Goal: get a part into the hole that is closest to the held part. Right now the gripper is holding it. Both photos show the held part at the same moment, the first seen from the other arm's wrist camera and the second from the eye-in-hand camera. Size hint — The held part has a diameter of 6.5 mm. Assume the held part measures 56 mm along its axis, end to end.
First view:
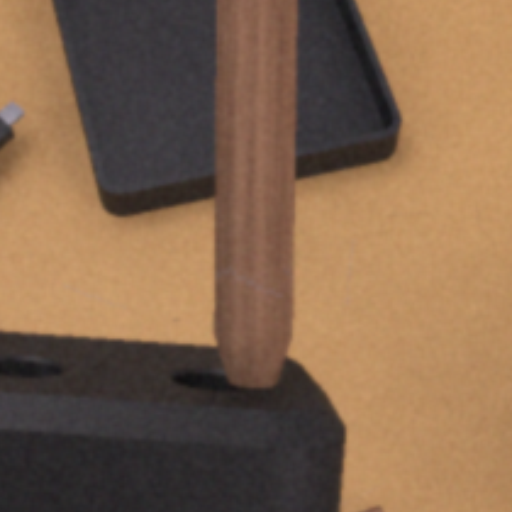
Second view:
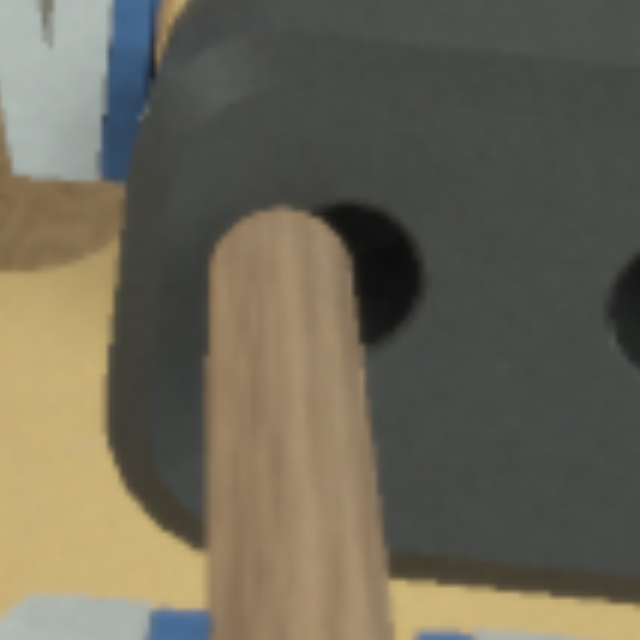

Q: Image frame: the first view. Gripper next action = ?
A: Swing the part's tail end 4° to the right, pivoting on its tip. Shift the part 3 mm to the left and 1 mm further from the camera. Then slide it straight in.
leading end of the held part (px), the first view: (252, 381)
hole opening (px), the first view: (211, 379)
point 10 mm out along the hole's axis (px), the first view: (220, 260)
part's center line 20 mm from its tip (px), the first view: (255, 140)
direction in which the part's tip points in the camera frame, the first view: [-0.01, 1.00, 0.04]
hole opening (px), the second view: (346, 279)
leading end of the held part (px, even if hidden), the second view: (278, 252)
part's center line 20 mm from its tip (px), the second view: (287, 406)
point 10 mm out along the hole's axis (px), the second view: (341, 348)
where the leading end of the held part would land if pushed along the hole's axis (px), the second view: (279, 250)
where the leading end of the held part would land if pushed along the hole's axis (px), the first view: (252, 385)
